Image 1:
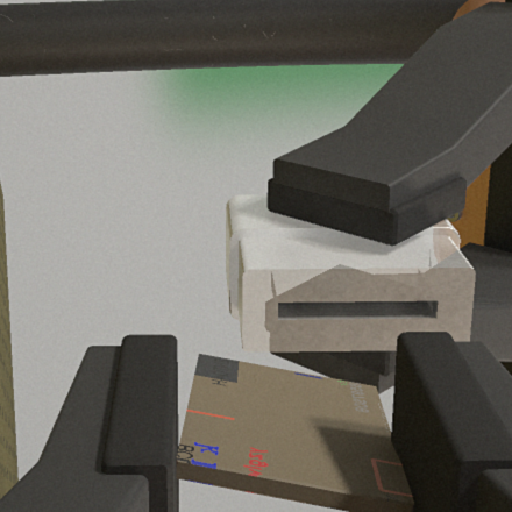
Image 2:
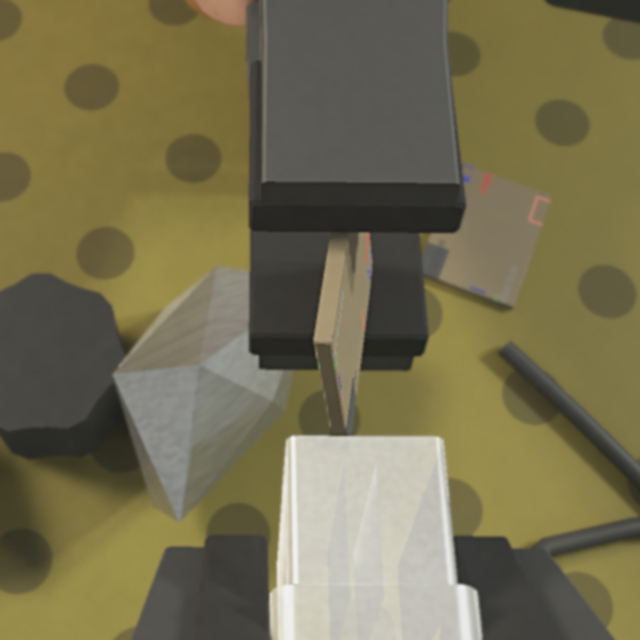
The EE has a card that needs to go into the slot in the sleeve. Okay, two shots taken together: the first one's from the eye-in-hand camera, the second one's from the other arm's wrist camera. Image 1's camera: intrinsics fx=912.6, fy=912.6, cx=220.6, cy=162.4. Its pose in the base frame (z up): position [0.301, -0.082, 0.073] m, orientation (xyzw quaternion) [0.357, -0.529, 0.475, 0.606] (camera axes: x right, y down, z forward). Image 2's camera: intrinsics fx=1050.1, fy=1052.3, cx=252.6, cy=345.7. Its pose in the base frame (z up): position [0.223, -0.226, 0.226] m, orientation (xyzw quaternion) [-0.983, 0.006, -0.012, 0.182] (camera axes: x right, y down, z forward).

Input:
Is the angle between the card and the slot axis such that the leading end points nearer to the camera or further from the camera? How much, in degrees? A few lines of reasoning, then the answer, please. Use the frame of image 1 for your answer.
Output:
If it were straight, the card would be seen about 30° from end-on
It's seen about 20° from end-on
Its tail end leans 30 - 20 = 10° nearer to the camera, so its leading end points further from the camera
=> 10° further
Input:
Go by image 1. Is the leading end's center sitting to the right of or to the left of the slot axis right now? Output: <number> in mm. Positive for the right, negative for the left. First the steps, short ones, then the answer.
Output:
Leading end at (285, 376), slot at (357, 310)
Gap along the axis ≈ 20.0 mm
Pushed straight in, it lands at (273, 311)
Its miss has a component of 81.6 px to the left
Scale that way ≈ 6.46 px/mm
Offset = 81.6 / 6.46 = 12.6 mm
=> -12.6
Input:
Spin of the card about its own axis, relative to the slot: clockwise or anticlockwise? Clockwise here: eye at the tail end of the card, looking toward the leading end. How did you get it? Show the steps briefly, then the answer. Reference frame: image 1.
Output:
Across its leading end, its midline runs from (197, 360) to (374, 393)
Matched to the slot, that would run from (196, 374) to (376, 378)
So it's rolled about 10° clockwise
=> Clockwise
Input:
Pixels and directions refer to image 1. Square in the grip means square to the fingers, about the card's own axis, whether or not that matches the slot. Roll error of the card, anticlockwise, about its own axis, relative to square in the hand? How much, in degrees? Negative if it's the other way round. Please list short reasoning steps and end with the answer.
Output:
Across its leading end, its midline runs from (197, 360) to (374, 393)
Square in the fingers, that would run from (196, 375) to (376, 378)
So it's rolled about 10° clockwise
=> -10
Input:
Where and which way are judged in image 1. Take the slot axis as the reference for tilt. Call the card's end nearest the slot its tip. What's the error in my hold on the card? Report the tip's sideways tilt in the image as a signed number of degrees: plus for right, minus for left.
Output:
2°
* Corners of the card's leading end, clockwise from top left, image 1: (199, 352), (375, 386), (372, 400), (196, 367)
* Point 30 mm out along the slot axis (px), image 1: (399, 415)
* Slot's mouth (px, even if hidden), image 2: (349, 512)
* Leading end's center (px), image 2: (332, 400)
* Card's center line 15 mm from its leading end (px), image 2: (346, 304)
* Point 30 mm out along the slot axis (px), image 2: (338, 272)
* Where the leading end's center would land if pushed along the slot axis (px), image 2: (338, 555)
